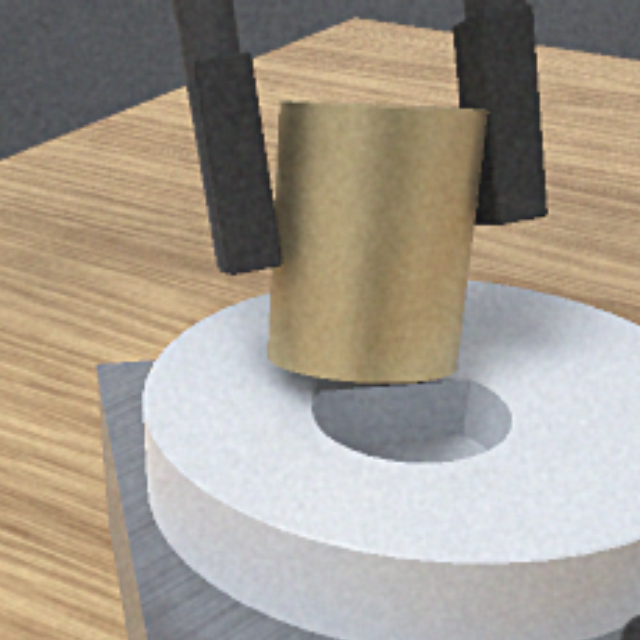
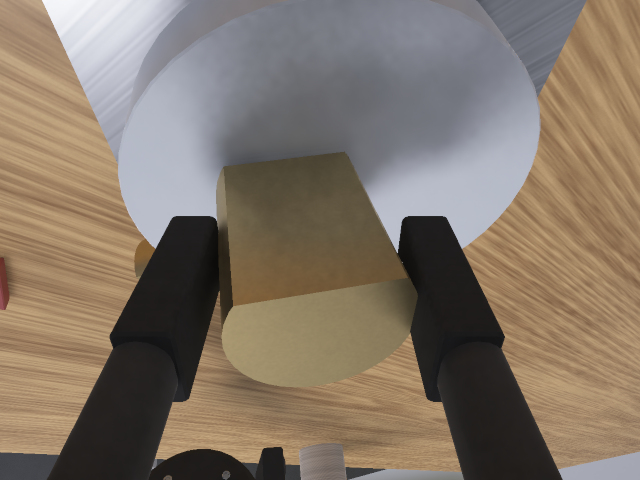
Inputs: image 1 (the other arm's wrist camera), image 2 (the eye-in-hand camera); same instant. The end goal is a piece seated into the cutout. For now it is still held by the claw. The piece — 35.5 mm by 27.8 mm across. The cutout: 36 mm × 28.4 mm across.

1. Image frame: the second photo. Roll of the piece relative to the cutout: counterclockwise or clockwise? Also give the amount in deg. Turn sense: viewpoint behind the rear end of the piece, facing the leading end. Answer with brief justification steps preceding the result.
Across its leading end, its midline runs from x=217, y=203 to x=355, y=185
Matched to the cutout, that would run from x=217, y=202 to x=355, y=185
So it's rolled about 1° counterclockwise
=> 1 degree counterclockwise

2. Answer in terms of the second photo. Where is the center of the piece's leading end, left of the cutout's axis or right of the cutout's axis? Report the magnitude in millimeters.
4.7 mm left

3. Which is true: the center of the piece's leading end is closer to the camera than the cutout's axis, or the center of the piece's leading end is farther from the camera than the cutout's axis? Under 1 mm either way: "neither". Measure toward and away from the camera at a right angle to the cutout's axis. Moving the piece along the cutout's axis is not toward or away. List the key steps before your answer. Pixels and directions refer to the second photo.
The second photo: leading end at x=288, y=194, cutout at x=308, y=218
The first photo: leading end at x=361, y=360, cutout at x=411, y=412
Let g be the gap along the axis, d the offset away from the second photo's camera, and s the offset to the right in the second photo
s ≈ -4.7 mm
In the second photo it looks -6.7 mm out along the axis: 0.78 g + 0.63 d + 0.02 s = -6.7
In the first photo it looks 8.6 mm out along the axis: 0.88 g - 0.43 d + 0.19 s = 8.6
Solving: g = 3.5 mm, d = -14.9 mm
=> closer

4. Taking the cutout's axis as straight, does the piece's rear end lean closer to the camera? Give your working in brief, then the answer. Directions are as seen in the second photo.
Leading end at x=288, y=194
30 mm back along its center line: x=309, y=277
If it were straight, that would be at x=299, y=299
The difference has a component of 16.0 px closer to the camera
At about 2.44 px/mm, that's 16.0 / 2.44 = 6.6 mm
Its rear end leans asin(6.6 / 30) = 13° that way, so its leading end points farther from the camera
=> yes

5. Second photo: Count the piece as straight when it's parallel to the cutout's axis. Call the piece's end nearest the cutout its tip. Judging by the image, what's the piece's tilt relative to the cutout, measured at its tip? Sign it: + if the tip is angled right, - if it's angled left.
-5°

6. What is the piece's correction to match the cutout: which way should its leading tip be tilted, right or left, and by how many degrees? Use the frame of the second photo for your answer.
Right, 5 degrees
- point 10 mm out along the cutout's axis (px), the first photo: x=417, y=360
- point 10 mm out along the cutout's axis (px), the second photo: x=312, y=246
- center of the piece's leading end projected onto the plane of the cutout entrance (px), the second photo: x=286, y=183
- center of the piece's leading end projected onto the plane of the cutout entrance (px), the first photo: x=360, y=377
